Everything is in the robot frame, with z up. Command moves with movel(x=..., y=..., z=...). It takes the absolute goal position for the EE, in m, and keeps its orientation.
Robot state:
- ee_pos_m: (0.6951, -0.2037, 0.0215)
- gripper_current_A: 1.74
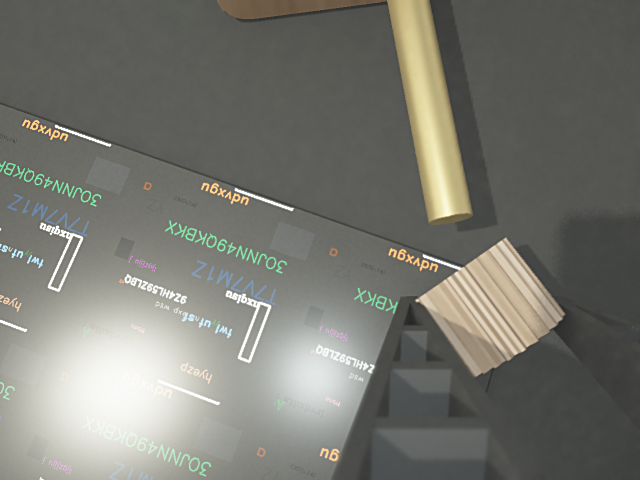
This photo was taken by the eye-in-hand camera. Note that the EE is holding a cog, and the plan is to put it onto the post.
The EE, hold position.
movel(x=0.6951, y=-0.2037, z=0.0215)
